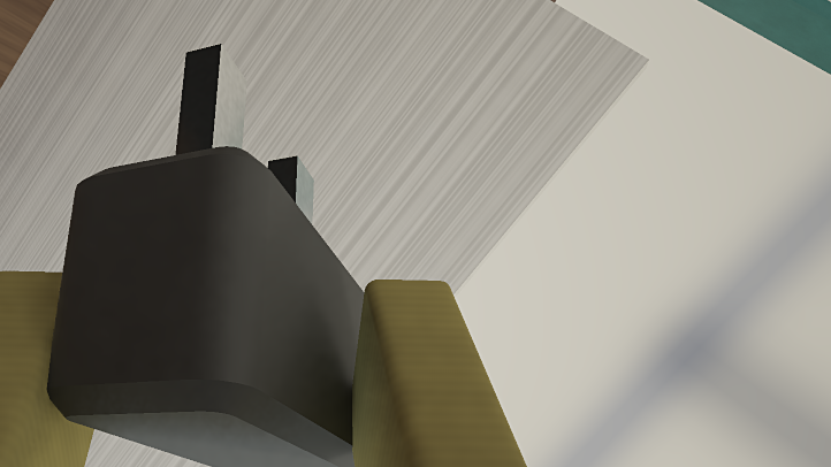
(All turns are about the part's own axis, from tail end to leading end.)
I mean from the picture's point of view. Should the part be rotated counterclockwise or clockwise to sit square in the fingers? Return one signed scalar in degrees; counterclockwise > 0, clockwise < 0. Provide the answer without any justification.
-25
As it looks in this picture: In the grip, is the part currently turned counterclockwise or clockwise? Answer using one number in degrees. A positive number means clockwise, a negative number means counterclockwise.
-25
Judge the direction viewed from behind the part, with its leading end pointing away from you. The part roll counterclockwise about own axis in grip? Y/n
Yes
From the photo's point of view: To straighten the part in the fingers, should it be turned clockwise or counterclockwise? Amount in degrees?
25 deg clockwise
